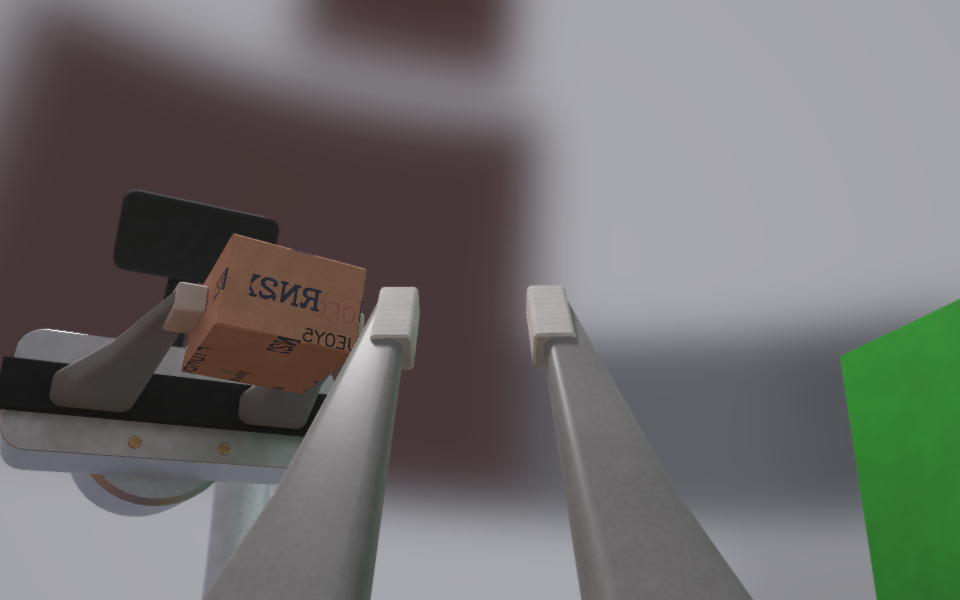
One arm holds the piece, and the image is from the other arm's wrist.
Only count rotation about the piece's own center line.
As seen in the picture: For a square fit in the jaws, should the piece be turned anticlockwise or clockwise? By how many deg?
4 degrees anticlockwise
